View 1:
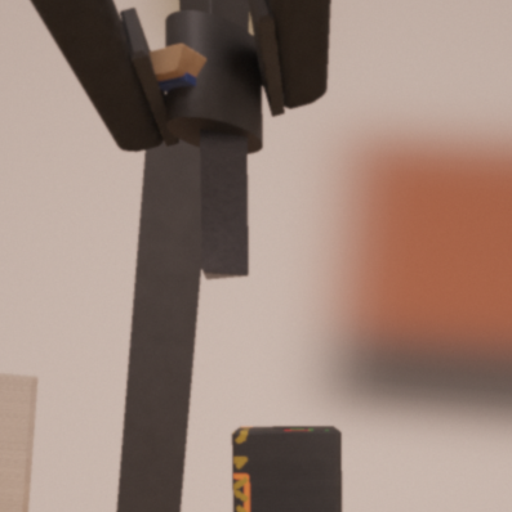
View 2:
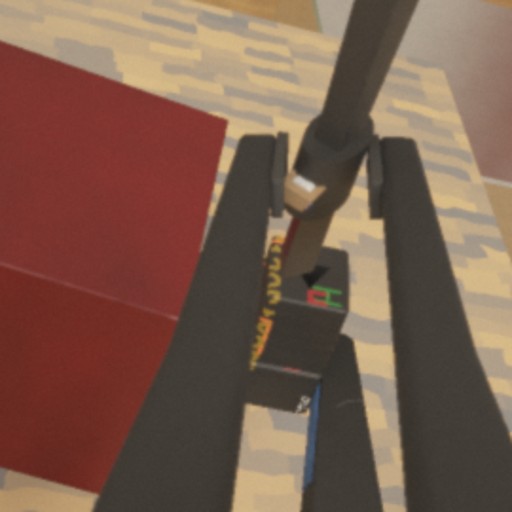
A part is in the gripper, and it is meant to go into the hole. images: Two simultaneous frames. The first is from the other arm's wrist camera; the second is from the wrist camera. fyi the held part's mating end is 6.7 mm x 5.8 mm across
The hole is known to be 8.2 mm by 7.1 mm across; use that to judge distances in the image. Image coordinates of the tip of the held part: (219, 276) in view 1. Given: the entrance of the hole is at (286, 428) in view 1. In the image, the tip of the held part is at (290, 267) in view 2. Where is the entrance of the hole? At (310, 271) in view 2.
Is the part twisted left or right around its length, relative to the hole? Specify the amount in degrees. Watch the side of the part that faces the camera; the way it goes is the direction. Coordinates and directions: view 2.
Left, 28 deg
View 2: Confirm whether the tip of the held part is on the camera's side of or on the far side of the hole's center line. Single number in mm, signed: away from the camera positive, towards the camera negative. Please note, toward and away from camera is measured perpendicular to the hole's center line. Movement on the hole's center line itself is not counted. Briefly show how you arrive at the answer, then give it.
View 2: tip at (290, 267), hole at (310, 271)
View 1: tip at (219, 276), hole at (286, 428)
Let g be the gap along the axis, d the offset away from view 2's camera, and s the offset to the right in view 2
s ≈ -3.6 mm
In view 2 it looks -0.5 mm out along the axis: 0.74 g + 0.68 d + 0.01 s = -0.5
In view 1 it looks 19.5 mm out along the axis: 1.0 g + 0.04 d - 0.01 s = 19.5
Solving: g = 20.4 mm, d = -22.9 mm
Final answer: -22.9
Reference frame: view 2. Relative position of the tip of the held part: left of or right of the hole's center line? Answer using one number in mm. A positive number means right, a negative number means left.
-3.6
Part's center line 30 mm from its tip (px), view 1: (215, 35)
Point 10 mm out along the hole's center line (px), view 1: (286, 364)
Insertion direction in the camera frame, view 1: [0.01, 1.00, 0.07]
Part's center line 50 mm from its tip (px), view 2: (379, 23)
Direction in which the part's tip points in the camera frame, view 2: [-0.28, 0.79, 0.55]
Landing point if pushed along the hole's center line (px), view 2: (261, 348)
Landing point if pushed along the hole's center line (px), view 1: (221, 436)
